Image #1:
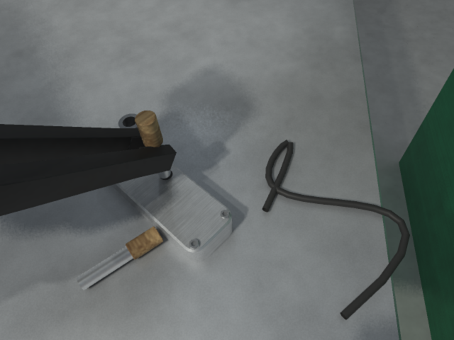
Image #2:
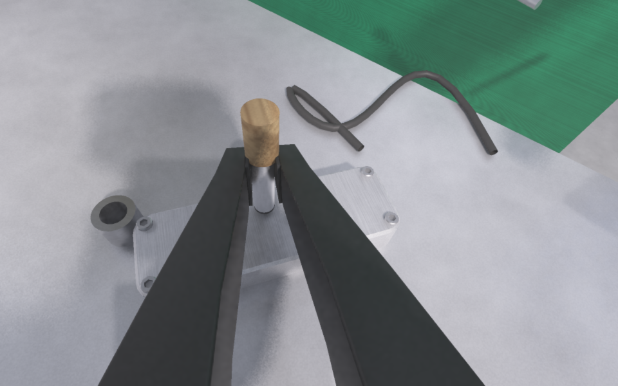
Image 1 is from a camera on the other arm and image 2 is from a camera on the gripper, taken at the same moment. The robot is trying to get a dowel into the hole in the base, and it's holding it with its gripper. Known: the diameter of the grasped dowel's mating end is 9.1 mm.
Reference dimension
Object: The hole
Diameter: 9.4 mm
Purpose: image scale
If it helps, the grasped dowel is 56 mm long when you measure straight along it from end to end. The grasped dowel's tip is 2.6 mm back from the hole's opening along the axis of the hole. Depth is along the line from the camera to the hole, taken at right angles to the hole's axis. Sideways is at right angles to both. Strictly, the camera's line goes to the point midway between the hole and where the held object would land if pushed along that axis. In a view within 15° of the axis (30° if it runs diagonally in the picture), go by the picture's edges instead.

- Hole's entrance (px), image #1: [166, 174]
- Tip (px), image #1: [164, 173]
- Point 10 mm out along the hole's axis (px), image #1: [163, 166]
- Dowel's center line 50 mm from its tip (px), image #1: [147, 124]
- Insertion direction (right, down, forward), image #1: [0.05, 0.58, 0.81]
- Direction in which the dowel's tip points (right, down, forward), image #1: [0.05, 0.58, 0.82]
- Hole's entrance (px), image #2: [264, 205]
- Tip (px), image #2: [264, 203]
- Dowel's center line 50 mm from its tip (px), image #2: [260, 124]
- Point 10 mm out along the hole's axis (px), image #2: [263, 193]
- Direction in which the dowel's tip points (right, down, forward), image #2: [-0.09, 0.55, 0.83]
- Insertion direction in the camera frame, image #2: [-0.07, 0.55, 0.83]
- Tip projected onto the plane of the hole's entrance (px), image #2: [264, 206]
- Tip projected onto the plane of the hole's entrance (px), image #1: [165, 175]

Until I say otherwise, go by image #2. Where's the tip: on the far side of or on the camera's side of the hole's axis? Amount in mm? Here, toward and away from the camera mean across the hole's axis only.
Camera's side, 1 mm
